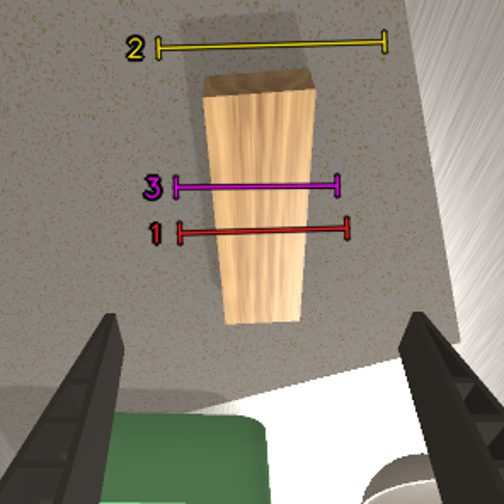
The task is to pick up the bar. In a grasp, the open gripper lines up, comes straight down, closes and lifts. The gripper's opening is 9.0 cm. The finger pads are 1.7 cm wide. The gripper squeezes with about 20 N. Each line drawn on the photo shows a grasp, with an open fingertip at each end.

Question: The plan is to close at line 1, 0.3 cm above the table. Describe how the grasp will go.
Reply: It's held firmly, and lifts cleanly.
